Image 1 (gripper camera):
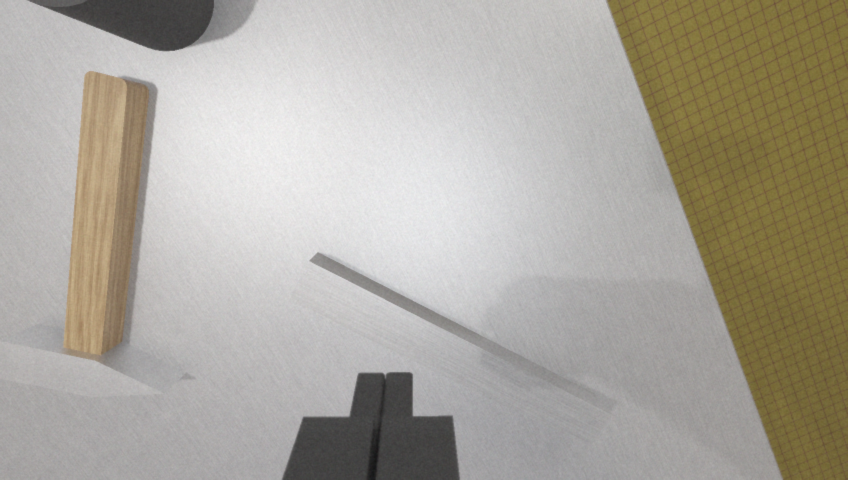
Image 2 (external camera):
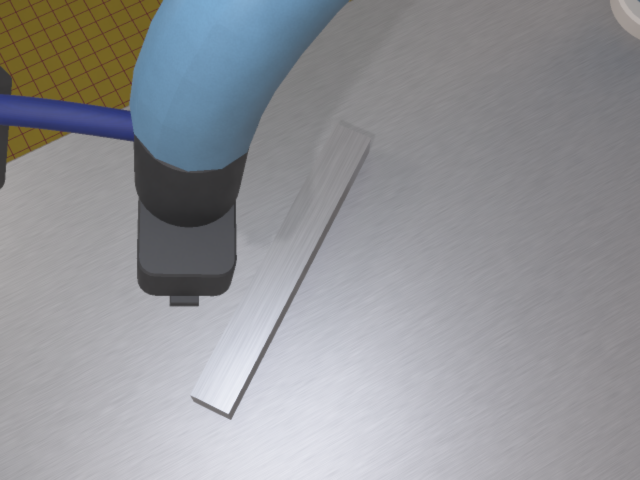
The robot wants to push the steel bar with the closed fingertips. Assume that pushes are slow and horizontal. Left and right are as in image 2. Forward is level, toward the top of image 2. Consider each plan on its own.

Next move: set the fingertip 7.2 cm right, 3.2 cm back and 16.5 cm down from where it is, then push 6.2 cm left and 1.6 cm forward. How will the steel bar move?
It slides, and turns clockwise by about 20° (seen from above).

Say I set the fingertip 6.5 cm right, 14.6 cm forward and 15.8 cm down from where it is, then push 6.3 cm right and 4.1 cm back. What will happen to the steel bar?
It slides, and turns clockwise by about 25° (seen from above).

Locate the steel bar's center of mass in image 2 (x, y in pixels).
(285, 265)
